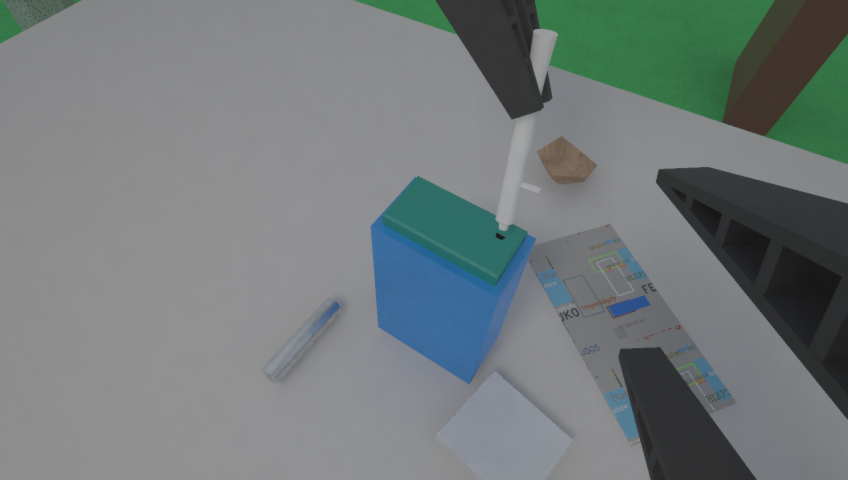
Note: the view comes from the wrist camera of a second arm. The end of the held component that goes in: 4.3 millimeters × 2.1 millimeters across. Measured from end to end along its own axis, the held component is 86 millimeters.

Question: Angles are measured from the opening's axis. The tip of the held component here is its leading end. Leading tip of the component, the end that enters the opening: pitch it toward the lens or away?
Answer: Away
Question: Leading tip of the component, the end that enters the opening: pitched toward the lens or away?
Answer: Toward the lens
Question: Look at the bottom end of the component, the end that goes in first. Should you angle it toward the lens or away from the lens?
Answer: away
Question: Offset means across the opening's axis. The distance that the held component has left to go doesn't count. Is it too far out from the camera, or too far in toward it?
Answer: Too far in toward the camera, 1.3 mm.
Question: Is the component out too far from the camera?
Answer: No
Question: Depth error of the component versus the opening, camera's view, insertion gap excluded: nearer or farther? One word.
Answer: nearer
